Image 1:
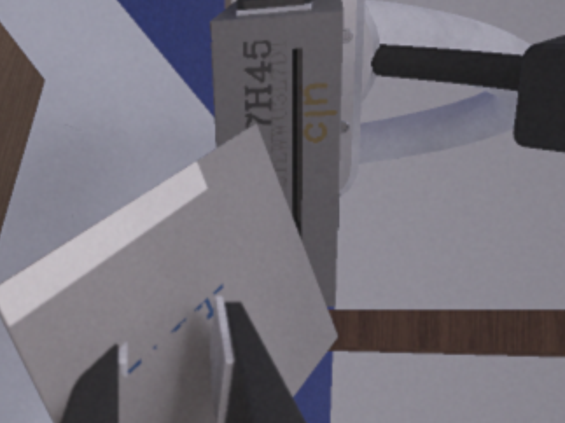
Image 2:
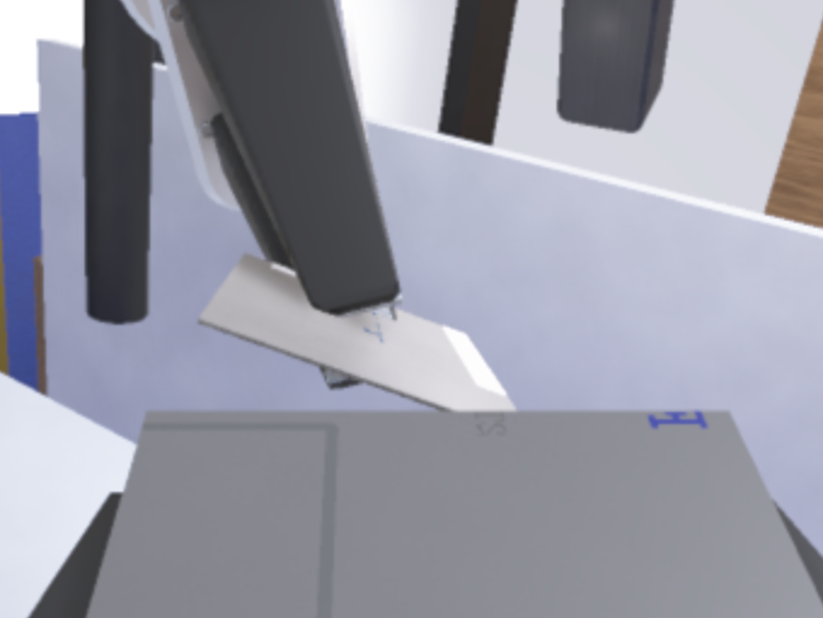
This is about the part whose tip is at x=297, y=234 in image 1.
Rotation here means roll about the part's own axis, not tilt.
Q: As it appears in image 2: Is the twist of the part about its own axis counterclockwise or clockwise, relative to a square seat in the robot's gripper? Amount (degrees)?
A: Clockwise, 29°
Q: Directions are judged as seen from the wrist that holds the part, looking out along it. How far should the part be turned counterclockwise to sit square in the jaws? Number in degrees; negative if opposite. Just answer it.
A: -29
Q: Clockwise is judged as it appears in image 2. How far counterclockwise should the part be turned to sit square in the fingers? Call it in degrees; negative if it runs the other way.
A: +29
